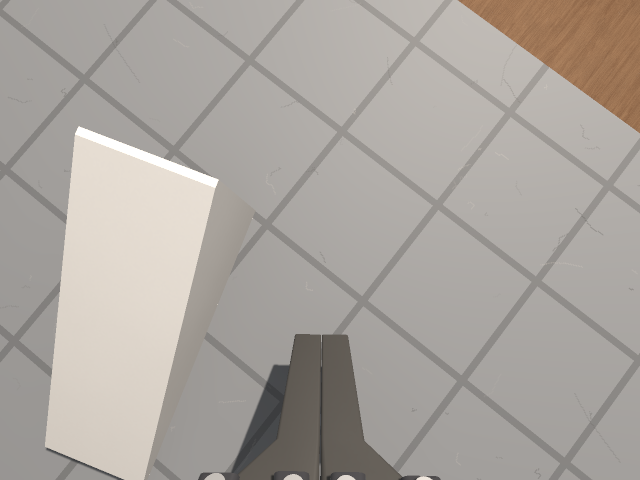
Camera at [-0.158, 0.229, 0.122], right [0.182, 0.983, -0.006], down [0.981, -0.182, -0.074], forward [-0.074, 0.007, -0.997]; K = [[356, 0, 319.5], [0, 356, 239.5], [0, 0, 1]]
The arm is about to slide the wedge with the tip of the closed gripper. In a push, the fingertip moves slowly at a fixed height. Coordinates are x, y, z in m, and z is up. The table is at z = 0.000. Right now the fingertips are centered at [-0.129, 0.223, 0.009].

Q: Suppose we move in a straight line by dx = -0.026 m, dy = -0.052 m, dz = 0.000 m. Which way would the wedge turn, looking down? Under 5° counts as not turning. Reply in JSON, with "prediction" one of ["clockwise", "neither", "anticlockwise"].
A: {"prediction": "clockwise"}

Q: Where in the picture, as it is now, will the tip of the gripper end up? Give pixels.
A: [142, 306]

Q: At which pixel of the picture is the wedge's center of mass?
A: [150, 287]

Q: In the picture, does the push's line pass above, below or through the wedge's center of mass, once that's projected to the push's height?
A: Below it
